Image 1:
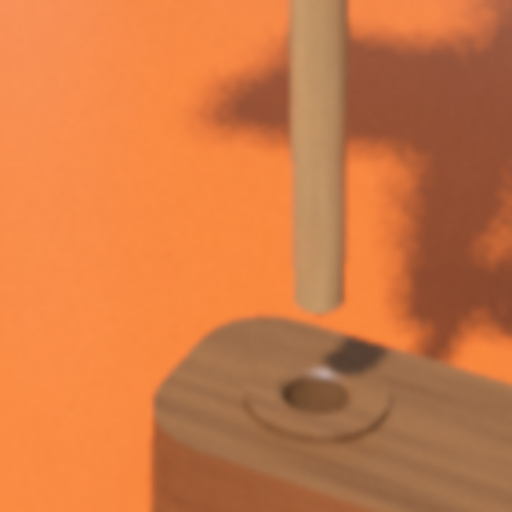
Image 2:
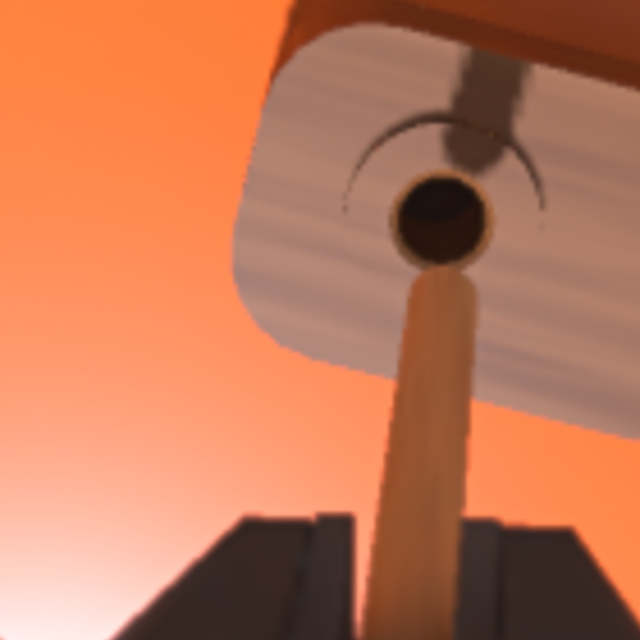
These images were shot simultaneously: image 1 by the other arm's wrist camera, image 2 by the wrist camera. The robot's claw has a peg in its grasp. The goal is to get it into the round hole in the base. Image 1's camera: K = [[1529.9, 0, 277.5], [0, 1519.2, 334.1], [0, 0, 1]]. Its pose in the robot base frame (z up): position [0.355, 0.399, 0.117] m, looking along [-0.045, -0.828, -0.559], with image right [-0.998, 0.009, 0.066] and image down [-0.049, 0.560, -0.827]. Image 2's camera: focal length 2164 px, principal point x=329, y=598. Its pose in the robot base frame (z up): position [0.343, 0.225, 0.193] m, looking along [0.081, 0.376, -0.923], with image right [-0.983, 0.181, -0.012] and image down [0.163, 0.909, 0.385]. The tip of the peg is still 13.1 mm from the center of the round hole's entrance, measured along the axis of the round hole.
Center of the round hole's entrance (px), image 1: x=316, y=390
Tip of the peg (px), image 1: x=319, y=303
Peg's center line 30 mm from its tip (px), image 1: x=318, y=40
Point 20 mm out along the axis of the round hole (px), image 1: x=332, y=233
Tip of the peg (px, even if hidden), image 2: x=443, y=296
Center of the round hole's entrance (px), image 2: x=442, y=222
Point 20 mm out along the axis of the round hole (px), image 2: x=452, y=284
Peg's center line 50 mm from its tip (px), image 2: x=410, y=604
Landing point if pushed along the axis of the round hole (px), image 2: x=437, y=255
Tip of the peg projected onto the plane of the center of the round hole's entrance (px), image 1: x=309, y=405
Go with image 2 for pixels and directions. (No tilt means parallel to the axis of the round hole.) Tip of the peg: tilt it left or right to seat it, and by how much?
Left by 4°
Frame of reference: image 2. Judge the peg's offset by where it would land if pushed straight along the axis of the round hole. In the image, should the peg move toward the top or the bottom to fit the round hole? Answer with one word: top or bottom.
top
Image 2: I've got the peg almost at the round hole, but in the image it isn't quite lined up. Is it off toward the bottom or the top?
bottom
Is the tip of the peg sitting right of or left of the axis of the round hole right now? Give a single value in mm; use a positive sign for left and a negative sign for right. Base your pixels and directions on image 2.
+0.3
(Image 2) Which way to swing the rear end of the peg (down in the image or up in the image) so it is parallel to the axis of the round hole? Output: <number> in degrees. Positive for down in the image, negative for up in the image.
-5
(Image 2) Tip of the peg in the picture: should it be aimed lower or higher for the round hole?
lower
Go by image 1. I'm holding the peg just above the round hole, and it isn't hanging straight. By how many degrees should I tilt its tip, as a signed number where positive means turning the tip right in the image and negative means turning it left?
-5°
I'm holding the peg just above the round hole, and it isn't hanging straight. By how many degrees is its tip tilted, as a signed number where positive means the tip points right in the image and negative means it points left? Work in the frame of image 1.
5°
